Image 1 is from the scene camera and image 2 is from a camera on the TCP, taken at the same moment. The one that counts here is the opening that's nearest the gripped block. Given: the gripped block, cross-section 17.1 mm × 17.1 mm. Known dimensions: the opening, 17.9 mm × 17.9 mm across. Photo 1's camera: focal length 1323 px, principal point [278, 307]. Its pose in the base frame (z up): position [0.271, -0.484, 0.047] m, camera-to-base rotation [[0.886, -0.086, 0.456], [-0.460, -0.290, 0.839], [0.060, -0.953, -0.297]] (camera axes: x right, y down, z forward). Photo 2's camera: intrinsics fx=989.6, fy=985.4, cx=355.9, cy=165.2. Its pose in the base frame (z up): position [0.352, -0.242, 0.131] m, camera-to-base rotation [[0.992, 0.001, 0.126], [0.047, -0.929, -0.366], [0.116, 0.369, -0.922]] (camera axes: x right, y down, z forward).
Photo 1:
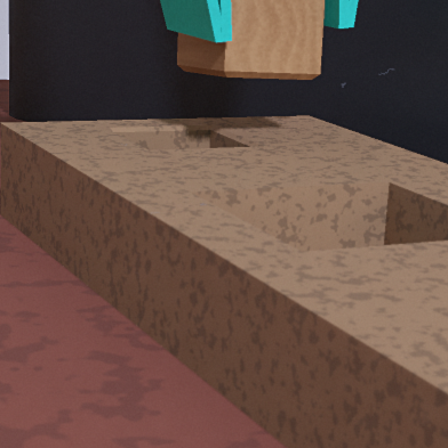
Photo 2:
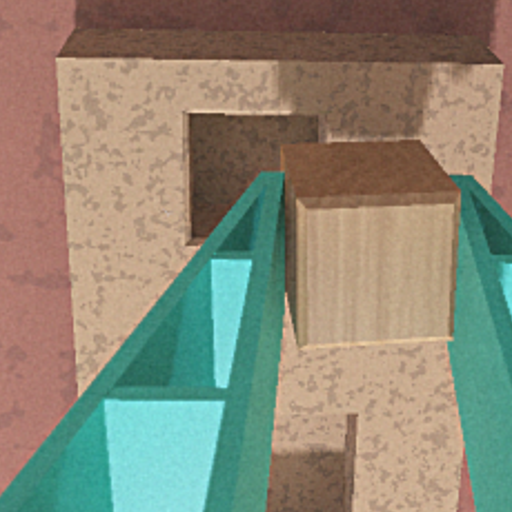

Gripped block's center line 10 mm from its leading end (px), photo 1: [250, 12]
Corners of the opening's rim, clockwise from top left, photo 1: [109, 128], [210, 125], [258, 145], [151, 149]
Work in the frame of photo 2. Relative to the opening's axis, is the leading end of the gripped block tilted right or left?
Left
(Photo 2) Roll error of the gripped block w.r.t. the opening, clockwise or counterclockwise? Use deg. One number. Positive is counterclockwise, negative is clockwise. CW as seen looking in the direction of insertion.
2
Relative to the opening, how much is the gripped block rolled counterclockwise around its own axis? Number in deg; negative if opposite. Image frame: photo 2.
2
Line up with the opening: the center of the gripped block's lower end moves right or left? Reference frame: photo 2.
Left
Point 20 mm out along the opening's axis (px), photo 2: [261, 246]
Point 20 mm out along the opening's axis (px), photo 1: [187, 8]
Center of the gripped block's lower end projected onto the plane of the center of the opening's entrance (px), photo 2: [341, 176]
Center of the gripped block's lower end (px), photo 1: [247, 75]
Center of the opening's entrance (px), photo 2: [257, 179]
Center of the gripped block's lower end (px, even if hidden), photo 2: [348, 205]
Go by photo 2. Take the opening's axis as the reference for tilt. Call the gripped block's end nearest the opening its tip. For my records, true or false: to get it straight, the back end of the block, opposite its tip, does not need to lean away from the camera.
False
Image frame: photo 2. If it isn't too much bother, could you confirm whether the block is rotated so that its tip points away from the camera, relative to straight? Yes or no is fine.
Yes
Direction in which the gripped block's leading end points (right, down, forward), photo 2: [-0.16, -0.29, 0.94]
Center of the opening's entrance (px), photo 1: [182, 136]
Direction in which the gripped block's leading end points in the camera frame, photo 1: [-0.06, 0.98, 0.21]
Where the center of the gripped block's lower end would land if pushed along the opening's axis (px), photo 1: [244, 134]
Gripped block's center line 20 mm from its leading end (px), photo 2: [376, 268]
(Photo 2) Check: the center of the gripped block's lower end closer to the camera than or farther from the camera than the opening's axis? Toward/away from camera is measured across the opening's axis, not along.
Farther
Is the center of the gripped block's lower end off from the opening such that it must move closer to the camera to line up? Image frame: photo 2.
Yes
